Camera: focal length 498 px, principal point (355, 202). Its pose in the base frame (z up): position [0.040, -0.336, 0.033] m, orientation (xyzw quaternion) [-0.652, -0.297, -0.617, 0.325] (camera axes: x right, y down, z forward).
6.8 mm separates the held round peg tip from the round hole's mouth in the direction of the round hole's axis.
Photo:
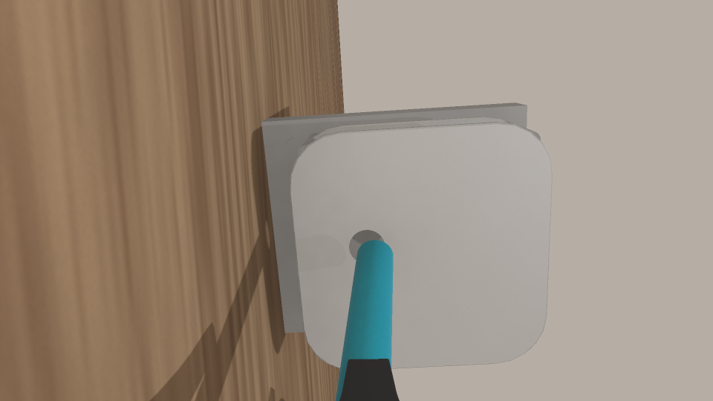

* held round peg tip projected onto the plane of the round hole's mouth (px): (374, 247)
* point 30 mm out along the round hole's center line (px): (368, 294)
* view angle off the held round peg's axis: 31 degrees
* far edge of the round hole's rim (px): (367, 263)
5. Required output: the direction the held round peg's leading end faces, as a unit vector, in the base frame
[0.23, 0.97, 0.08]
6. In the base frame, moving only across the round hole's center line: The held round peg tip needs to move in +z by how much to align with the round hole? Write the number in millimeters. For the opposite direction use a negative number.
-2.1
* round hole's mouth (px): (367, 247)
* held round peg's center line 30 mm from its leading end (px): (369, 328)
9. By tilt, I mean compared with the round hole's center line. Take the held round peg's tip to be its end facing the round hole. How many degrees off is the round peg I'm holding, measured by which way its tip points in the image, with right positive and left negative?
4°
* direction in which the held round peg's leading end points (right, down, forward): [0.08, -0.42, 0.91]
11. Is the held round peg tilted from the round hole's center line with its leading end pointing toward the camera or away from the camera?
toward
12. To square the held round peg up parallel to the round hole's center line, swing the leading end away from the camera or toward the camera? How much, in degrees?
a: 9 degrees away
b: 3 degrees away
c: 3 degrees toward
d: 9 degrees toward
a
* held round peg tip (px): (375, 255)
